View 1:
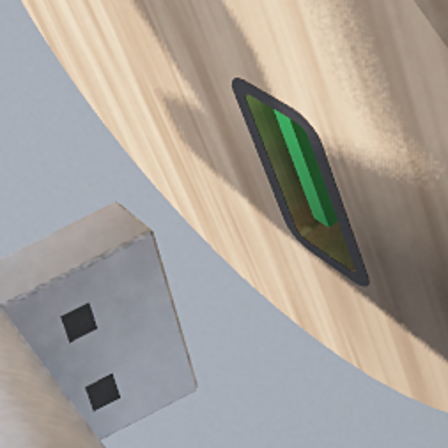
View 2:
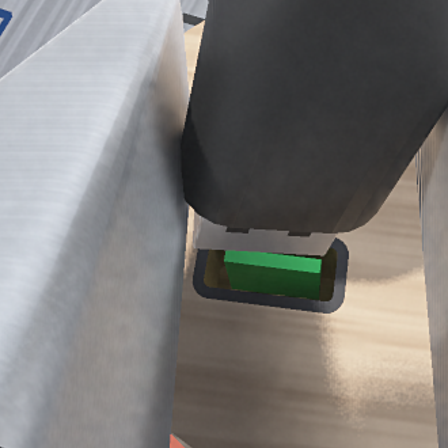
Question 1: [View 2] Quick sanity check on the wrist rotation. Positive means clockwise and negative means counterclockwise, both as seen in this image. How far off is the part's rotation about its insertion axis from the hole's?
-7°
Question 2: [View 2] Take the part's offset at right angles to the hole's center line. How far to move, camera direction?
1 mm toward the camera.
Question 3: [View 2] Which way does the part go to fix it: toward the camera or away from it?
Toward the camera, 1 mm.
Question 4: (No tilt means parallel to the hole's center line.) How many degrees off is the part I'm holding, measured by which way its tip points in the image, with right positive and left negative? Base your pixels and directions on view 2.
-11°
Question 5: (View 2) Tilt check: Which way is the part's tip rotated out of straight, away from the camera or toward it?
The tip is rotated 2° toward the camera.
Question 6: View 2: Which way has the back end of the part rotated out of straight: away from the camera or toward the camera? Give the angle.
Away from the camera, 2°
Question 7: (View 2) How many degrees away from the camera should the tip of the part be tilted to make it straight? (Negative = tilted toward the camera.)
2°
